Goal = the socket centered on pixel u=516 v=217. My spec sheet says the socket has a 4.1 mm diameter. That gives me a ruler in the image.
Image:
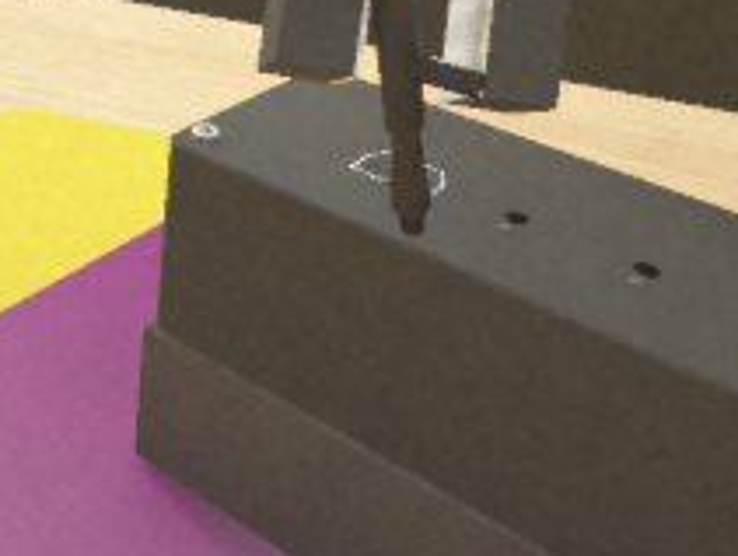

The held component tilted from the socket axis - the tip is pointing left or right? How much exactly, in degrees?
right, 9°
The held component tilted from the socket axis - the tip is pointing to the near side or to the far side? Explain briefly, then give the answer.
If it were straight, the held component would be seen about 61° from end-on
It's seen about 46° from end-on
Its top leans 61 - 46 = 15° to the near side, so its tip points to the far side
So: far side
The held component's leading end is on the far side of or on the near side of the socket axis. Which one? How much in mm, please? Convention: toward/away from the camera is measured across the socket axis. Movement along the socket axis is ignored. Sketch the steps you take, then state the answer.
Tip at [412, 227], socket at [516, 217]
Gap along the axis ≈ 6.7 mm
Pushed straight in, it lands at [406, 268]
Its miss has a component of 73.4 px to the near side
Scale that way ≈ 3.31 px/mm
Offset = 73.4 / 3.31 = 22.2 mm
So: near side, 22.2 mm
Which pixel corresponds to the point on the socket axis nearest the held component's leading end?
[524, 180]
